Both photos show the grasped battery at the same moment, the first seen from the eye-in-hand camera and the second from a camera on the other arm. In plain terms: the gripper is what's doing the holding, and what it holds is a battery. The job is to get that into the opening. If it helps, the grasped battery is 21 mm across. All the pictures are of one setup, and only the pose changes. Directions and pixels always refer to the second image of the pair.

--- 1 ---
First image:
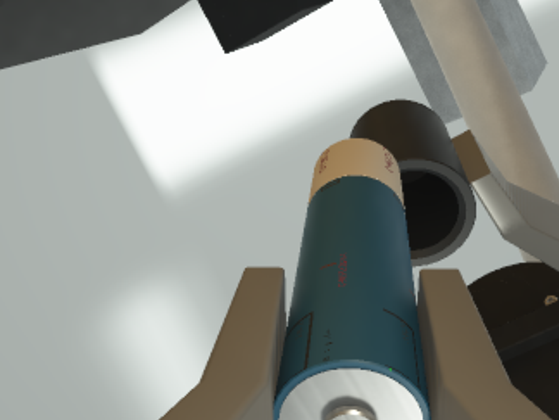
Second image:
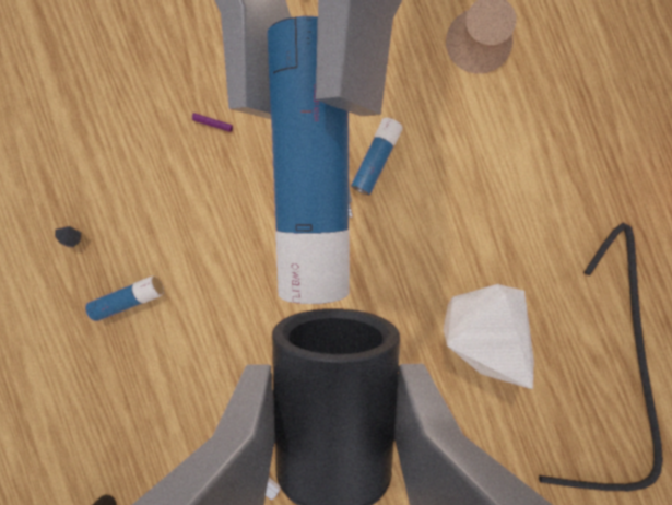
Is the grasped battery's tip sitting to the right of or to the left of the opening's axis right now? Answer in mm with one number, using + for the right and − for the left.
-6

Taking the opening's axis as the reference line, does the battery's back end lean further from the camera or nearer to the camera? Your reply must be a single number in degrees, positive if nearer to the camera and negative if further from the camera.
-2

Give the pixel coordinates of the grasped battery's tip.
(313,294)

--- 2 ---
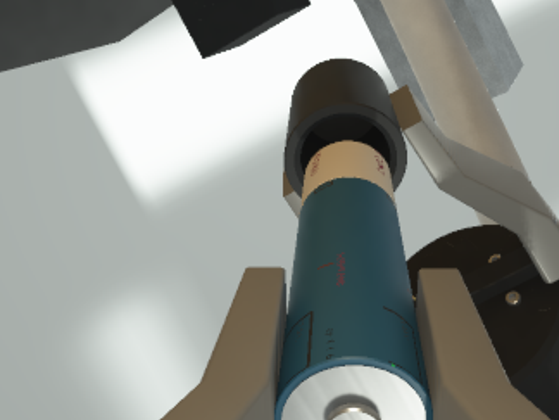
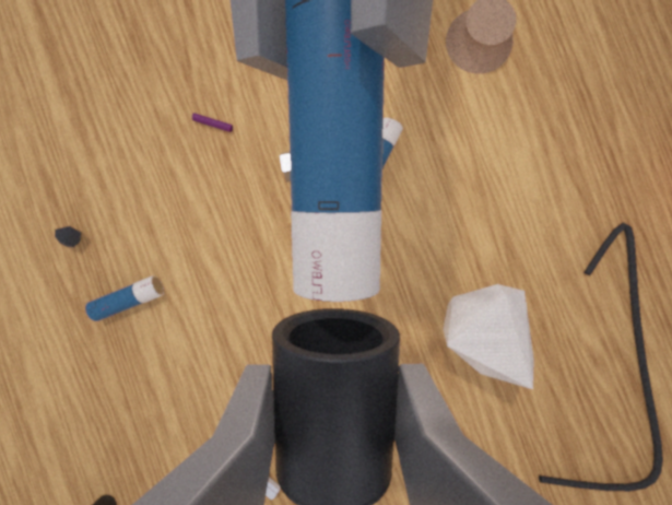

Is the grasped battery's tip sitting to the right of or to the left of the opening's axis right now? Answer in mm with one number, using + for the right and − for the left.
0

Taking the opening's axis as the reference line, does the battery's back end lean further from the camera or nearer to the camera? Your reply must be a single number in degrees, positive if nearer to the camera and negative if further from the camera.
-2

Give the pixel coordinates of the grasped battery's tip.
(336,289)

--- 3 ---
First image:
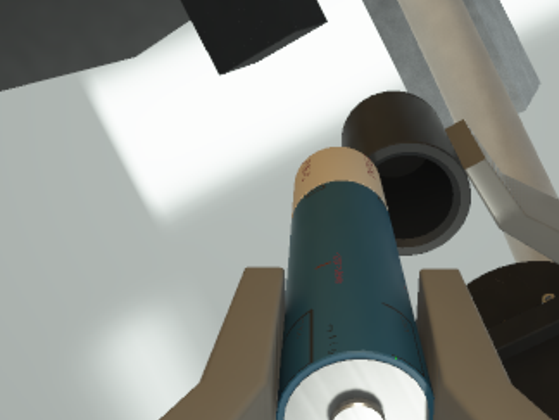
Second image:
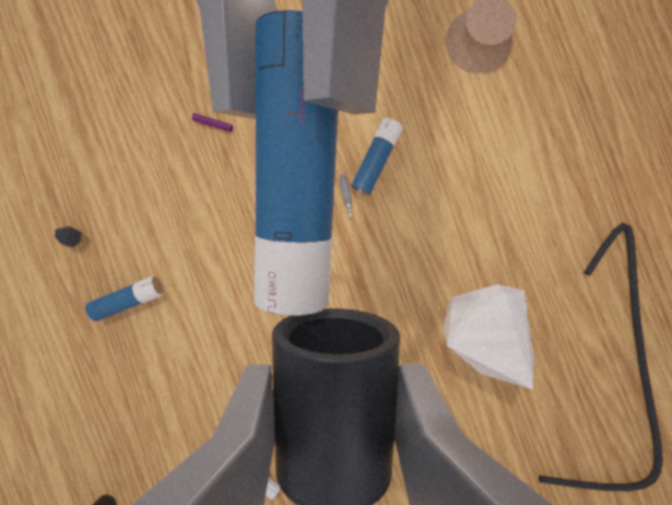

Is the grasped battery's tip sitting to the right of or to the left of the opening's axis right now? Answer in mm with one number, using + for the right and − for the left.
-12

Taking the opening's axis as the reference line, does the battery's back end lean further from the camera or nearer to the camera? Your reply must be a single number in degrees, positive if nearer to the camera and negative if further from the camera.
0

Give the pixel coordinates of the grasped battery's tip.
(292,302)

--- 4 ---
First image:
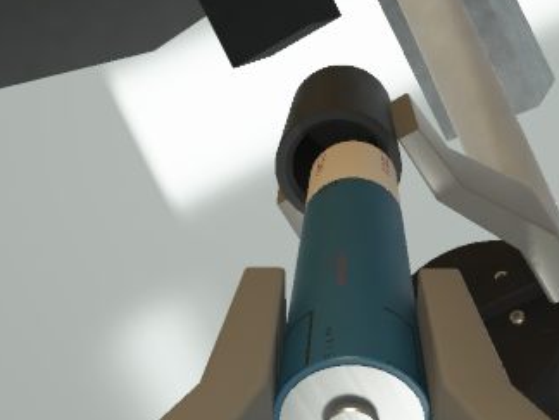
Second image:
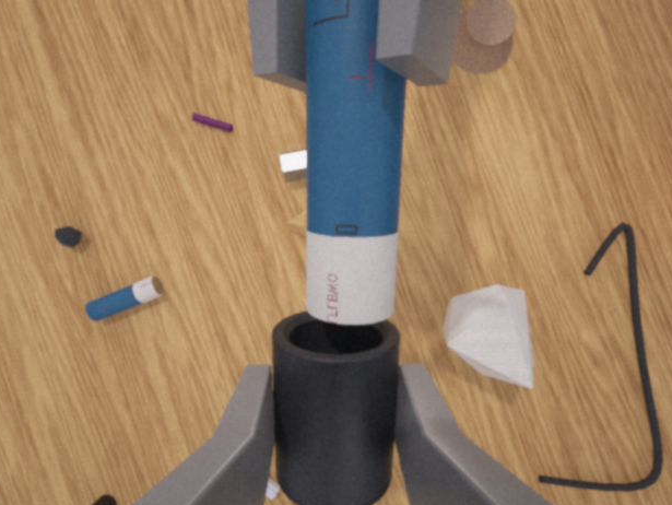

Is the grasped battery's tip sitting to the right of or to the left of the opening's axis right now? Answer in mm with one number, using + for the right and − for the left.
3

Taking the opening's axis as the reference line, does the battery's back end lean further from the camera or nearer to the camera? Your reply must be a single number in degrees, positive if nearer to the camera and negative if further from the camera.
0

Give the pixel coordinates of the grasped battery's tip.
(349,309)

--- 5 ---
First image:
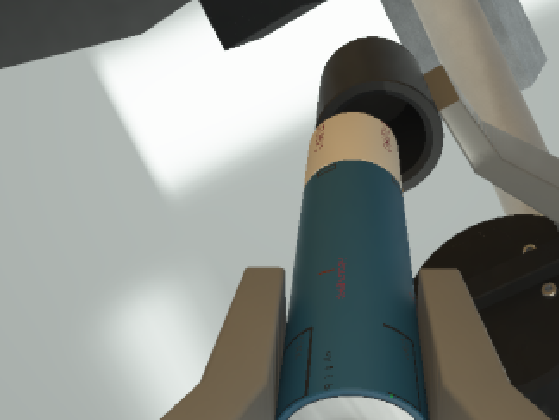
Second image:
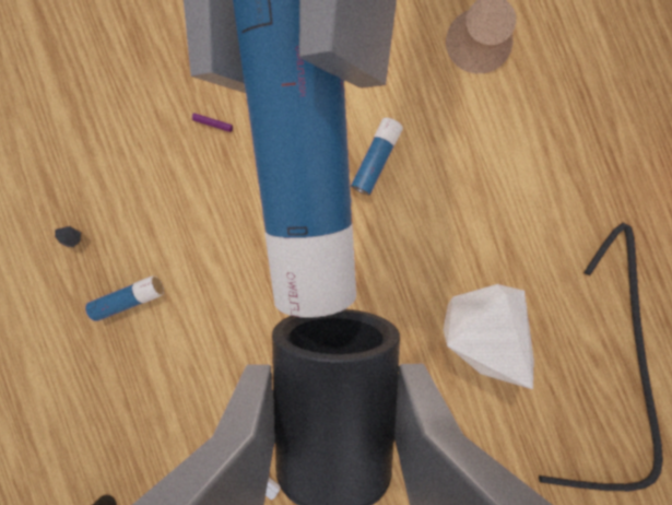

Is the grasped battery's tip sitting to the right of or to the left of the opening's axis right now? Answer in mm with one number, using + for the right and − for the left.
-5

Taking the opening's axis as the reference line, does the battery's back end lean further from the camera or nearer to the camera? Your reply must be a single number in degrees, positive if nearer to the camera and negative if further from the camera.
6

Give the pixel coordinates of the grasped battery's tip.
(315,299)
